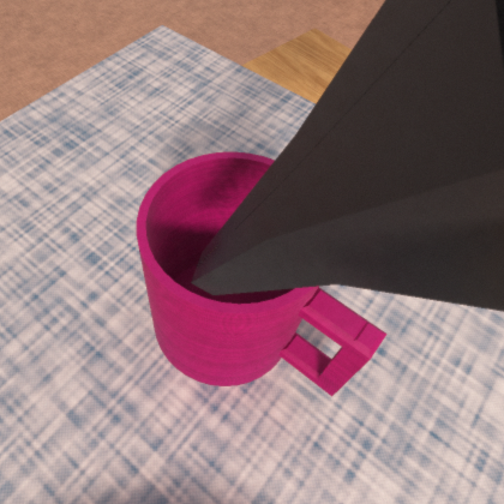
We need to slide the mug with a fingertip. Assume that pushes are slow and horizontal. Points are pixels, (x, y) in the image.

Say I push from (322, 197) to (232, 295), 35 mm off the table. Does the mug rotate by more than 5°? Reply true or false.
false
